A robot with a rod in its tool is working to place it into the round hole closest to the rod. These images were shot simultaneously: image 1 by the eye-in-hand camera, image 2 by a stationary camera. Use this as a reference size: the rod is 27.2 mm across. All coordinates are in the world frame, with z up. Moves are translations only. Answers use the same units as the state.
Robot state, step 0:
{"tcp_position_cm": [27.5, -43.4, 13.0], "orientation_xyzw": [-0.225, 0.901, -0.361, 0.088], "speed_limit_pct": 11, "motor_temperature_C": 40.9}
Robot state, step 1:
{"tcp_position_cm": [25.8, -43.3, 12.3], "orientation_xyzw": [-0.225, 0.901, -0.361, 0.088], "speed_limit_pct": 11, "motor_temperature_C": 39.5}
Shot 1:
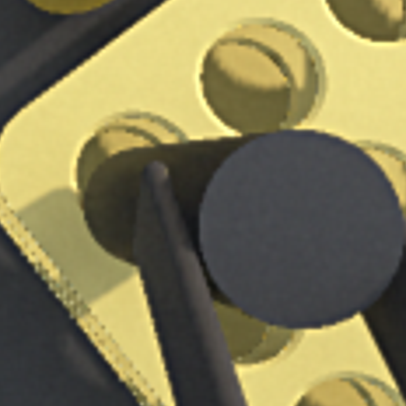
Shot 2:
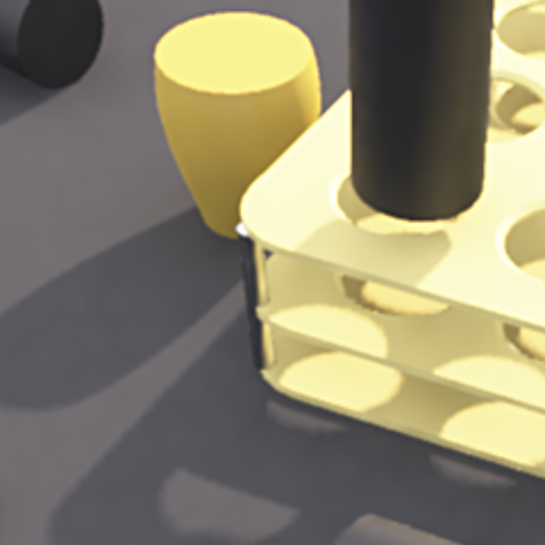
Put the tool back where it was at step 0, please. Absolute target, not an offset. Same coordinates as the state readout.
[27.5, -43.4, 13.0]
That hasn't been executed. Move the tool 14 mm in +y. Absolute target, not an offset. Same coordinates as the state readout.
[25.8, -41.9, 12.3]
